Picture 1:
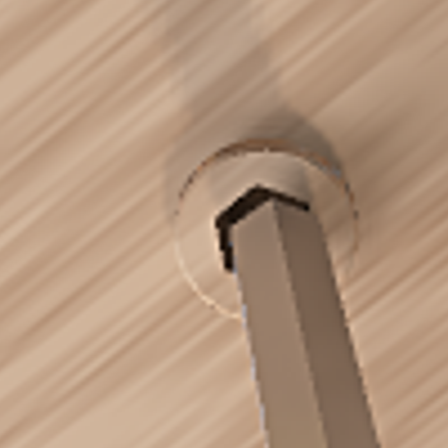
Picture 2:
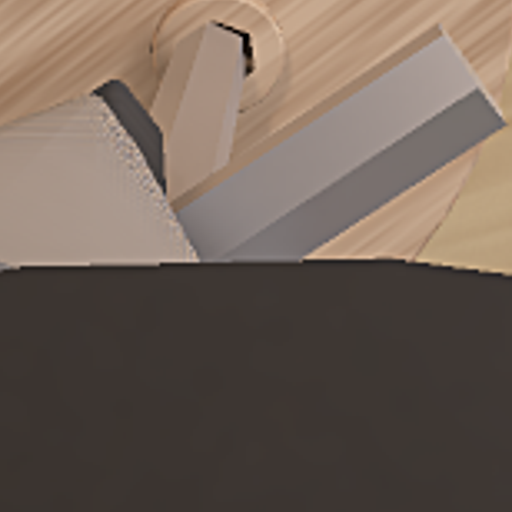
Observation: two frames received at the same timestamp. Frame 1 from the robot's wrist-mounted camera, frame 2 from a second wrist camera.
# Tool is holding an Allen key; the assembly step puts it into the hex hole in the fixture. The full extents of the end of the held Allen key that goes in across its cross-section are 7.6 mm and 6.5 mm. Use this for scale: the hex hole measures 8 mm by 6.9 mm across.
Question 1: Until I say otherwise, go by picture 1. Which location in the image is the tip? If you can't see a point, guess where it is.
(276, 243)

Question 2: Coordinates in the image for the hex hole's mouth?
(265, 236)

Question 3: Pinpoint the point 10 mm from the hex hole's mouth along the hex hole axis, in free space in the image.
(260, 273)

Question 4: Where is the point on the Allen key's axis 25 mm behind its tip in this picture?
(312, 406)

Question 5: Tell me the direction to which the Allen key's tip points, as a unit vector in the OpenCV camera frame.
[-0.14, -0.42, 0.90]

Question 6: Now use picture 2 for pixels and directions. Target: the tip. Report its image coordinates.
(211, 56)

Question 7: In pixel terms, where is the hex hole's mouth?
(219, 57)

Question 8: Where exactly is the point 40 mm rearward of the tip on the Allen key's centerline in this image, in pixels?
(181, 162)

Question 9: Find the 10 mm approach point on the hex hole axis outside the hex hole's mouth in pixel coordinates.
(225, 95)

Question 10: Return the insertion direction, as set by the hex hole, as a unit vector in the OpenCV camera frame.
[-0.02, -0.27, 0.96]

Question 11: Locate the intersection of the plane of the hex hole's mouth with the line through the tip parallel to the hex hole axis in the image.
(211, 54)

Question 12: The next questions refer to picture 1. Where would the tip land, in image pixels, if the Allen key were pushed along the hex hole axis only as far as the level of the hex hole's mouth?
(276, 240)

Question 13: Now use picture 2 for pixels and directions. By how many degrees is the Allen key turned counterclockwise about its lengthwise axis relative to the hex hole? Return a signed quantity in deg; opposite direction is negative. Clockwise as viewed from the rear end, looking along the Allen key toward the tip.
-3

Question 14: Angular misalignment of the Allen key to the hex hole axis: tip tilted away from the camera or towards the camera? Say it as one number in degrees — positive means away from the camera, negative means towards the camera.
+11

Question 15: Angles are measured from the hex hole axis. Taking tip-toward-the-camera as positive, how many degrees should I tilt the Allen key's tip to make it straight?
11 degrees

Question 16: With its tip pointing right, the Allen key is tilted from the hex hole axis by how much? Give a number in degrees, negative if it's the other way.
+5

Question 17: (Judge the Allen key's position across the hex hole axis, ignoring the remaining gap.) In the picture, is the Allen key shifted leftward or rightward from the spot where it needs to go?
It's shifted leftward.

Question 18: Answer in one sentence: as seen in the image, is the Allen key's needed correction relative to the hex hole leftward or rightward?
Its needed correction is rightward.

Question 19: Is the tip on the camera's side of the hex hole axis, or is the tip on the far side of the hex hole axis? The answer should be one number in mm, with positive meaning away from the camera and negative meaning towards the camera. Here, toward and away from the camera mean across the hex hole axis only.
-0.4

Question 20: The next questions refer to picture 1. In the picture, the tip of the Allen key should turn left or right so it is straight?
right

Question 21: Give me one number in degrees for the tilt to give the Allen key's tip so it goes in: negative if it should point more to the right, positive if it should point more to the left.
-7°
